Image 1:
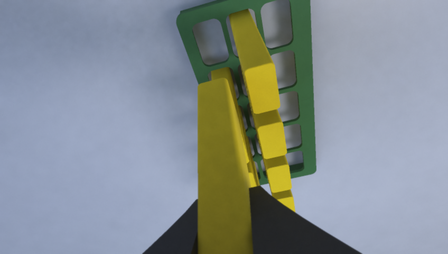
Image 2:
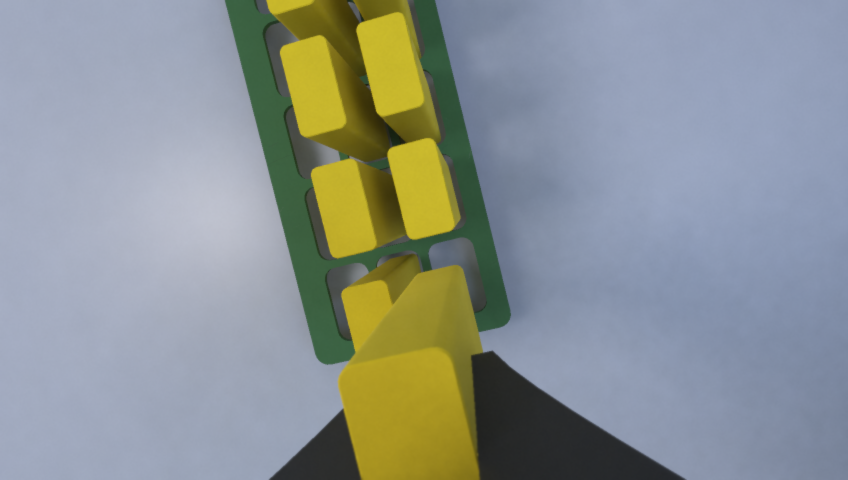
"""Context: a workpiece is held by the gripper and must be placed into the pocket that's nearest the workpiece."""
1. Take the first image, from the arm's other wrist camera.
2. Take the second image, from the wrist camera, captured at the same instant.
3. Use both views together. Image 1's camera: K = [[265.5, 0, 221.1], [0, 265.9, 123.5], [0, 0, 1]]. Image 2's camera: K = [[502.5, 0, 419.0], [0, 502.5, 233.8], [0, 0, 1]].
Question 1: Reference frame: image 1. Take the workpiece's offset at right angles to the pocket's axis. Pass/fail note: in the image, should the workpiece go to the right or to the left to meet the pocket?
To the left
